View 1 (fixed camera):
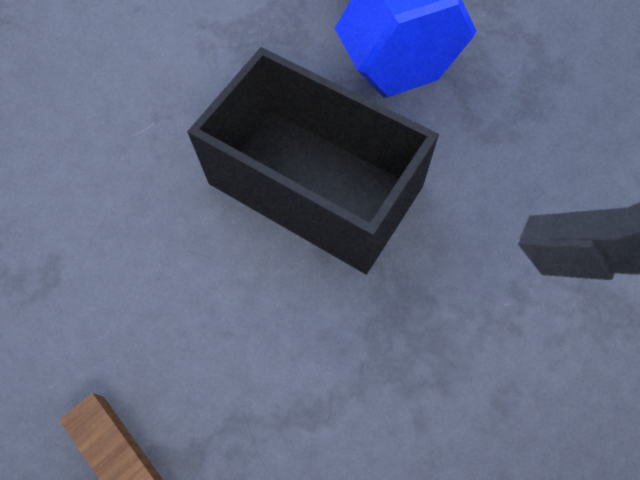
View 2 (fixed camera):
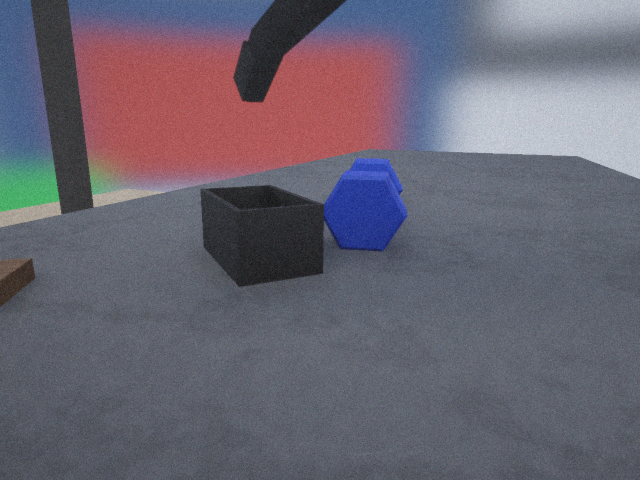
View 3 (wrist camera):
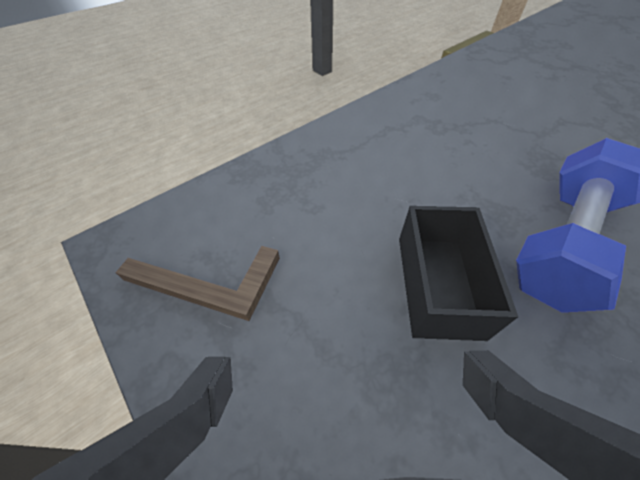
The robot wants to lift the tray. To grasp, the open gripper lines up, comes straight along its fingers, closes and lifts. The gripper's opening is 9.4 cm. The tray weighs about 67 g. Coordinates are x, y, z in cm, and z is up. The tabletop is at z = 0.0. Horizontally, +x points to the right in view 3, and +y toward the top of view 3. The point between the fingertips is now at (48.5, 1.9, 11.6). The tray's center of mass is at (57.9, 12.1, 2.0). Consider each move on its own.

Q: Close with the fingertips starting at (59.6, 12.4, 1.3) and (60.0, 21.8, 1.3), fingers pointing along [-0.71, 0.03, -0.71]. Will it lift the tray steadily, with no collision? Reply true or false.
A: false

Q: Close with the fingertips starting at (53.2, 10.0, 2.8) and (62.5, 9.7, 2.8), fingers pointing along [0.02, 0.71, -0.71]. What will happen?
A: It's held firmly, and lifts cleanly.

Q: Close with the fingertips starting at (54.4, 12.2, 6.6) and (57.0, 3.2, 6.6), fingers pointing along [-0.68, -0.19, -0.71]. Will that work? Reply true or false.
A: false
